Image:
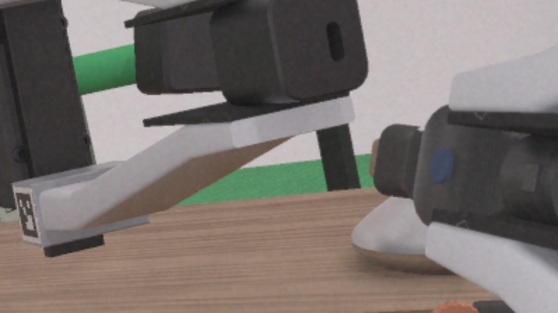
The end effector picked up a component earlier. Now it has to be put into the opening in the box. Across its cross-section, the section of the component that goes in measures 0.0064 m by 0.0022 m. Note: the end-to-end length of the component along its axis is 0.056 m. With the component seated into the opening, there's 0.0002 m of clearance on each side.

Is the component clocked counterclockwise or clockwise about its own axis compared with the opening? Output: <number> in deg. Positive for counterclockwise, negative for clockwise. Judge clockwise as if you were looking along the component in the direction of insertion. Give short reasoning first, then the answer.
Across its leading end, its midline runs from [373, 177] to [380, 138]
Matched to the opening, that would run from [380, 177] to [373, 138]
So it's rolled about 19° clockwise
So: -19
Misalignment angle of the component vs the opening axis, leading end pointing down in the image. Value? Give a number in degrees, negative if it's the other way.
-2
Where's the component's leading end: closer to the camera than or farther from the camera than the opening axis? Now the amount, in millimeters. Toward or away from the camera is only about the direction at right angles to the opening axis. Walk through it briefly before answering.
Leading end at [377, 157], opening at [335, 41]
Gap along the axis ≈ 5.6 mm
Pushed straight in, it lands at [355, 157]
Its miss has a component of 12.4 px farther from the camera
Scale that way ≈ 5.47 px/mm
Offset = 12.4 / 5.47 = 2.3 mm
So: farther, 2.3 mm
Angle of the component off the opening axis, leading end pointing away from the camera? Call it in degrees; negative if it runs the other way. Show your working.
If it were straight, the component would be seen about 35° from end-on
It's seen about 22° from end-on
Its rear end leans 35 - 22 = 13° closer to the camera, so its leading end points farther from the camera
So: 13
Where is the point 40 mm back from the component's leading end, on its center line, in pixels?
[507, 174]
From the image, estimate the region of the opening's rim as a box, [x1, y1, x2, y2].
[326, 21, 344, 62]
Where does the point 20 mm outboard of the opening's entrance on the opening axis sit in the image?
[416, 28]
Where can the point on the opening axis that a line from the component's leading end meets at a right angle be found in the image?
[356, 38]
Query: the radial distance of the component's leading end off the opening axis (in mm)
19.4 mm
